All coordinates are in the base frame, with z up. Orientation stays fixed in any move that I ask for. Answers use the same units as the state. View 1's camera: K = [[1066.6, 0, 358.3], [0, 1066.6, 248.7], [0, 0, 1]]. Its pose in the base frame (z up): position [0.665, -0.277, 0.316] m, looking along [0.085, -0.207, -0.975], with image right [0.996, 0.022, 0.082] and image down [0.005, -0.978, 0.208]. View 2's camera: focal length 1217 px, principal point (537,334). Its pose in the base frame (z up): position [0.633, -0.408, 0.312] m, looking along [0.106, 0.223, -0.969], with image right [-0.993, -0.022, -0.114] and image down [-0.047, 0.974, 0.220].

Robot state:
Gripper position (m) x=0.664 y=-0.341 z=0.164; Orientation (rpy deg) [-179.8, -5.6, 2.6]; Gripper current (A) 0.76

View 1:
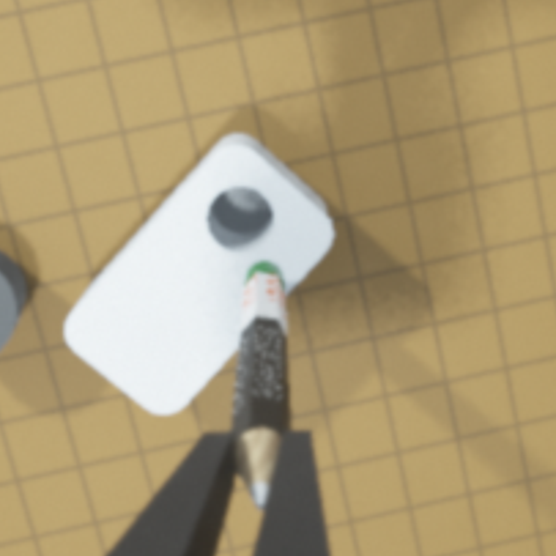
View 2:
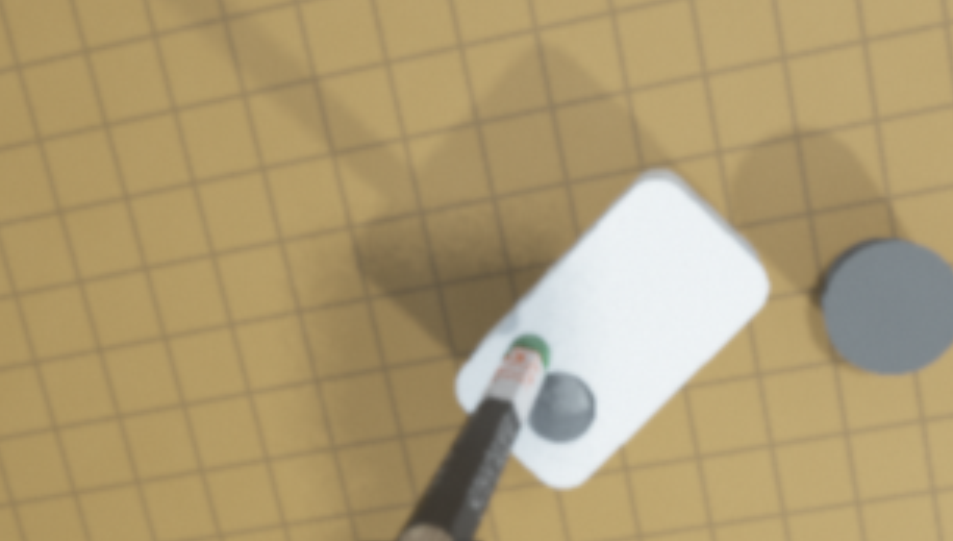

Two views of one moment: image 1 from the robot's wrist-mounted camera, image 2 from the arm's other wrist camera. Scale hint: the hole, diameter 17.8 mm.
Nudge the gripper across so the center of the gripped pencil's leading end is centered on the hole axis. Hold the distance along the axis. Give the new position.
x=0.658 y=-0.327 z=0.164
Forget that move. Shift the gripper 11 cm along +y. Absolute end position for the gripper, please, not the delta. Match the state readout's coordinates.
x=0.664 y=-0.231 z=0.164
